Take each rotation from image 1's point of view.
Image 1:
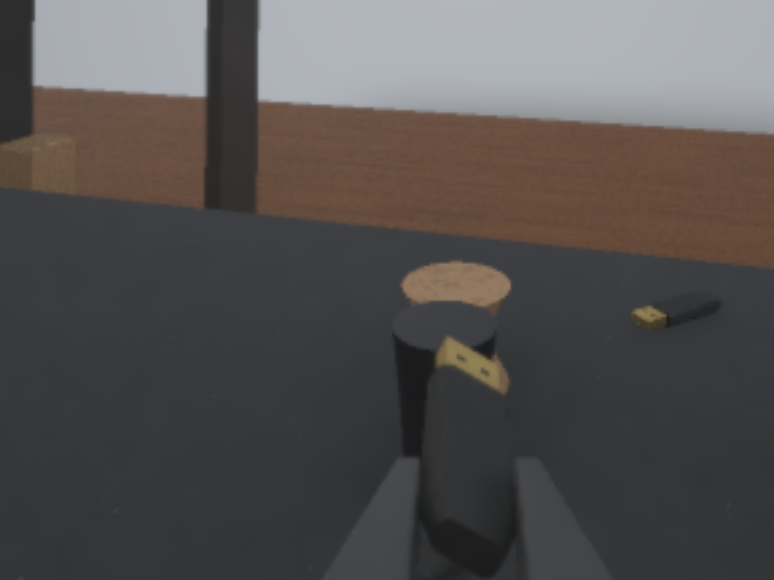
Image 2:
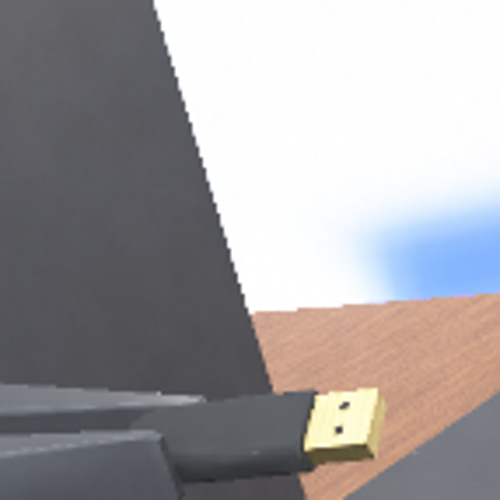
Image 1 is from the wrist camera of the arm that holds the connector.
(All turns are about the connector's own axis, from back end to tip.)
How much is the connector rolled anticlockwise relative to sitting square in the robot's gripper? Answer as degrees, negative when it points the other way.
-30

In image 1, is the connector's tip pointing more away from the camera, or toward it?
away

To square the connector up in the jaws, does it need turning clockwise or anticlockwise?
anticlockwise
